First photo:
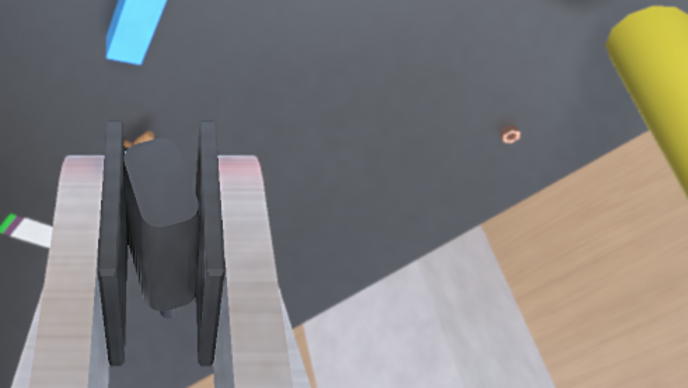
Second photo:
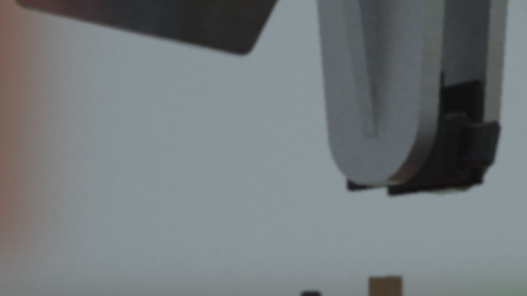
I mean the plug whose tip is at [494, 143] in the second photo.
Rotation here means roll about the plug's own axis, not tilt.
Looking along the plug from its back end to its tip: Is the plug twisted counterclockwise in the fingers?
yes
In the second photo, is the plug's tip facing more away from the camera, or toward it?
toward
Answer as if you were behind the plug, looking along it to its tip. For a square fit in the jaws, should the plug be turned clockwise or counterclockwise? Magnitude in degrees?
17 degrees clockwise
